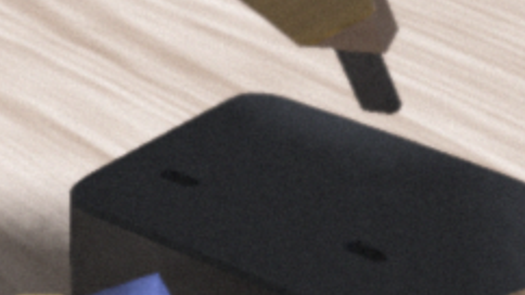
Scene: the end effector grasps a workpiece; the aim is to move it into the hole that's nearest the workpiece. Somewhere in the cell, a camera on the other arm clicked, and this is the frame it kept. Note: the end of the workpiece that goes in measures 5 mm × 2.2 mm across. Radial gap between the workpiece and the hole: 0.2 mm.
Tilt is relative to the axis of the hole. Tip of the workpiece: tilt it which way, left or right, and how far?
22° to the left
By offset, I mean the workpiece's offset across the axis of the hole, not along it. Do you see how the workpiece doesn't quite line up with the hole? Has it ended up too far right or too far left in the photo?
It's ended up too far left.
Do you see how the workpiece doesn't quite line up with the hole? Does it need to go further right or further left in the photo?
It needs to go further right.
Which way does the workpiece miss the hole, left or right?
left
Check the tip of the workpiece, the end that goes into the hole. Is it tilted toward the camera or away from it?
Away from it
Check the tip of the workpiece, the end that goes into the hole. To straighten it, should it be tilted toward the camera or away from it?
Toward the camera
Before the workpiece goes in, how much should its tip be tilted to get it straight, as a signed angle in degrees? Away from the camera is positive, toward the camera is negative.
-24°
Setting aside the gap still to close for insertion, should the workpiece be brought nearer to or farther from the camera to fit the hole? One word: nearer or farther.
farther
